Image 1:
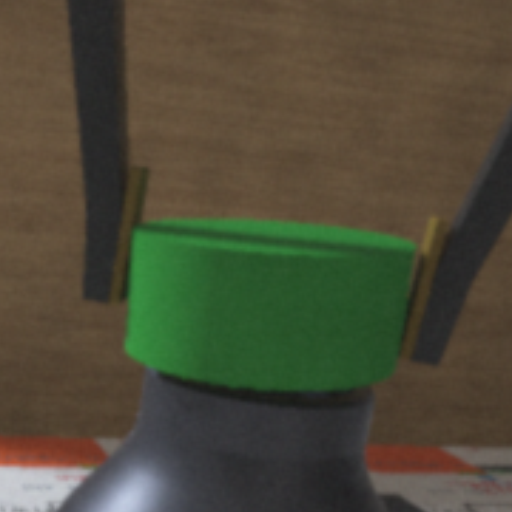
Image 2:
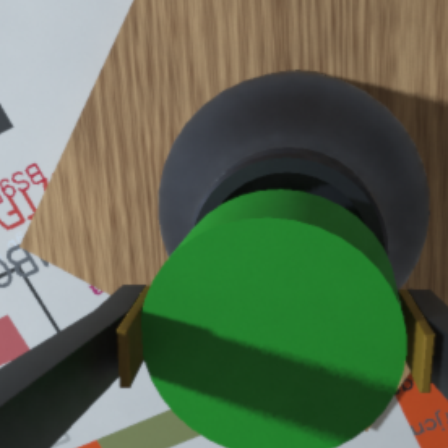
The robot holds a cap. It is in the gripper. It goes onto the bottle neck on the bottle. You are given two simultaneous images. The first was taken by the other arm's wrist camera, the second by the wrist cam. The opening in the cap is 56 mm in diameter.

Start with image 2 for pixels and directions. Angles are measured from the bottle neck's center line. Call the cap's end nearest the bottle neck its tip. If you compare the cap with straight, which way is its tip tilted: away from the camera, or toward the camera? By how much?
Toward the camera, 2 degrees
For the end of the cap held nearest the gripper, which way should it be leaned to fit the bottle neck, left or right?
right
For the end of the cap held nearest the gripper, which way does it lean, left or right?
left
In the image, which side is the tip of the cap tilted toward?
Right
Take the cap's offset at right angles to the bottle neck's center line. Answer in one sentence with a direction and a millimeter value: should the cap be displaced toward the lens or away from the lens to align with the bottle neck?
It should be displaced 10.9 mm toward the lens.
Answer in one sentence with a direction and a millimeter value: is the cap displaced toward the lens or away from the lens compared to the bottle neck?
It is displaced 10.9 mm away from the lens.
